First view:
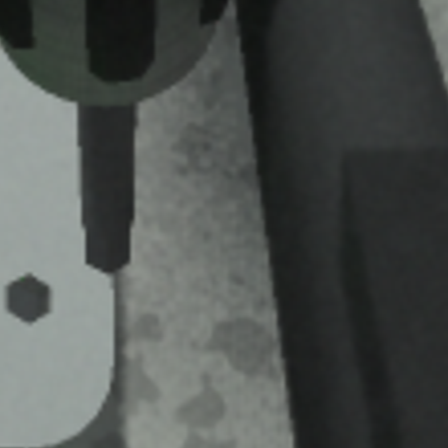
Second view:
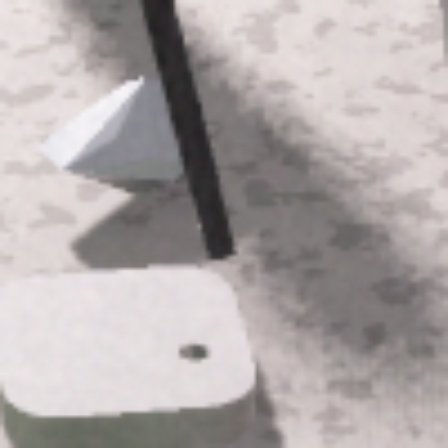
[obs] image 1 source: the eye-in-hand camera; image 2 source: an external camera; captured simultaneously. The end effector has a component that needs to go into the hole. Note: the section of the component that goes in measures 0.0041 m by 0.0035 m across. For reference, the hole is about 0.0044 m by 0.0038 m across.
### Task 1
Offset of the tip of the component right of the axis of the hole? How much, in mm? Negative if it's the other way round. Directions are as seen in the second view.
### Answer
4
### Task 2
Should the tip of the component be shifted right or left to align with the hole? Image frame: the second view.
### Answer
left
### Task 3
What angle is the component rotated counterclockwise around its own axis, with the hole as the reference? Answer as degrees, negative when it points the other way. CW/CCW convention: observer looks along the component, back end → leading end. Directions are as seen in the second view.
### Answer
0
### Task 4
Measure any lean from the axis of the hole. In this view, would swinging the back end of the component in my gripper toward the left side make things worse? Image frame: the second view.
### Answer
Yes
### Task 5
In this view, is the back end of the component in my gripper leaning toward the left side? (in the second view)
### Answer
Yes
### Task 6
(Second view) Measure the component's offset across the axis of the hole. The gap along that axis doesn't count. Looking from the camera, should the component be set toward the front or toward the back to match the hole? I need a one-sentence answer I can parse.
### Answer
It should be set toward the front.
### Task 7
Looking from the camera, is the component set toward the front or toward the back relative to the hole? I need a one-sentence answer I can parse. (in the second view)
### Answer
It is set toward the back.
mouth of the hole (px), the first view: [28, 298]
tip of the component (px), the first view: [108, 251]
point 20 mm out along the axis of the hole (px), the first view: [77, 247]
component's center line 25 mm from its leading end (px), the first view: [106, 161]
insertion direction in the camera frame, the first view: [-0.21, 0.32, 0.92]
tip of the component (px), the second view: [222, 253]
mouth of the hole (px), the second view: [194, 352]
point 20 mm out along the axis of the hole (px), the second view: [194, 219]
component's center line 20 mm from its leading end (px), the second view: [187, 118]
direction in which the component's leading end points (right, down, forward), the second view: [0.23, 0.86, 0.46]
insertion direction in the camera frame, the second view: [0.01, 0.87, 0.49]
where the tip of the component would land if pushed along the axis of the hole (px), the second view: [221, 345]
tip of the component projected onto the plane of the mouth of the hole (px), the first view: [72, 286]
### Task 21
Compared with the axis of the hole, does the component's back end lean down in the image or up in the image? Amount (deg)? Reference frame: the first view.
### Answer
3° up
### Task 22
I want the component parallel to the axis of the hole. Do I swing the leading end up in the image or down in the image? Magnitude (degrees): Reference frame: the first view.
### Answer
3° up
